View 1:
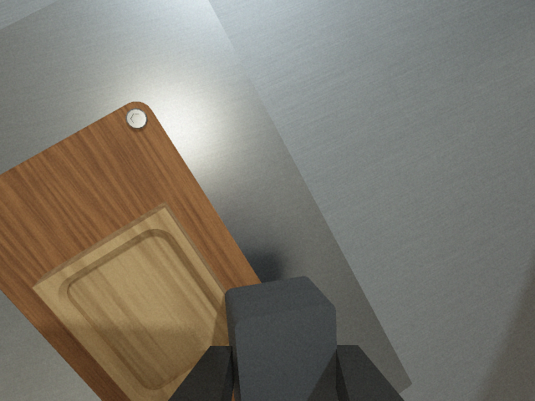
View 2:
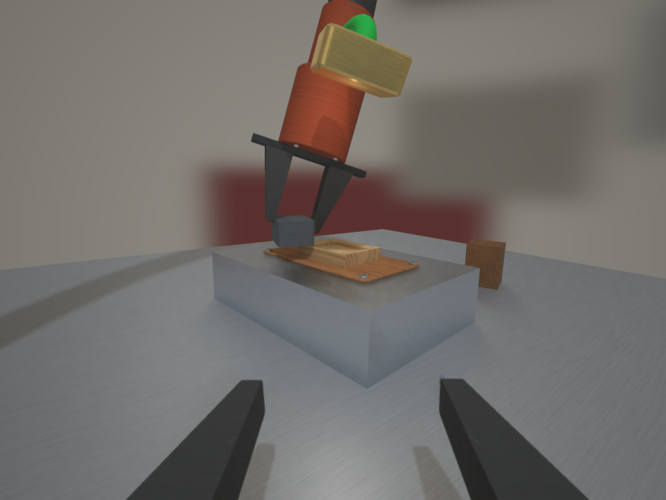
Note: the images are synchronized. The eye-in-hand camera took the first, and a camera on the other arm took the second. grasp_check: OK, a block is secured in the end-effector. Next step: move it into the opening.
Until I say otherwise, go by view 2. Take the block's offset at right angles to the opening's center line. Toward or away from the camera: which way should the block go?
Toward the camera

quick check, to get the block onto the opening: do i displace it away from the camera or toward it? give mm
toward the camera, 5.2 mm

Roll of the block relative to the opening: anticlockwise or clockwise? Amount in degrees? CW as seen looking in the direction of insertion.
Clockwise, 26 degrees
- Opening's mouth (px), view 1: (154, 317)
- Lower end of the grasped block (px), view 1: (272, 339)
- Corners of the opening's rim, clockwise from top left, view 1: (57, 291), (160, 228), (238, 340), (150, 399)
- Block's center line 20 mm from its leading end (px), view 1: (289, 375)
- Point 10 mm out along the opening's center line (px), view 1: (153, 334)
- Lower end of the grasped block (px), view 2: (292, 241)
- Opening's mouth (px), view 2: (338, 245)
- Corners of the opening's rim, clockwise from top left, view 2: (305, 244), (333, 239), (372, 247), (343, 253)
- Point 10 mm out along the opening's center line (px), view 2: (338, 234)
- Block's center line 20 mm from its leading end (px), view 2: (291, 219)
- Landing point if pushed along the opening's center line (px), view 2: (292, 244)
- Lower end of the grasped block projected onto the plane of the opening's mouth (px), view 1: (270, 336)
